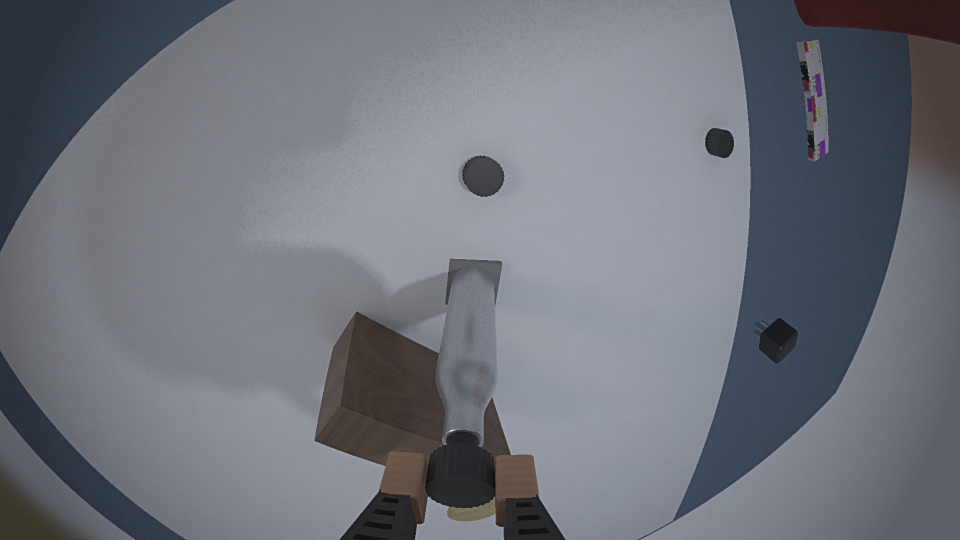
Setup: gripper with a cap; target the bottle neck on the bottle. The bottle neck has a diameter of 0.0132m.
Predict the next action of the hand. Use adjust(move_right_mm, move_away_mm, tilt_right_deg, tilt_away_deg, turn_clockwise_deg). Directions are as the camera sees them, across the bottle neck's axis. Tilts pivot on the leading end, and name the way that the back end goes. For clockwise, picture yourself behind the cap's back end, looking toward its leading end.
adjust(-0.2, 0.0, 0, 0, 0)
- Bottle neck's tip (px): [462, 442]
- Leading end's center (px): [462, 462]
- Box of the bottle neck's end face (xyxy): [442, 429, 483, 453]
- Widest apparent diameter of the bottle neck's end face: 41 px
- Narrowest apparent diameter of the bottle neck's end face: 24 px
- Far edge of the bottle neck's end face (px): [462, 453]
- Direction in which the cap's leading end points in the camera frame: [0.00, -0.40, 0.92]
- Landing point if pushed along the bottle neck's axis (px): [463, 442]
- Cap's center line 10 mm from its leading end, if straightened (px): [460, 489]
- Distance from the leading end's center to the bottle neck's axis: 0.2 mm
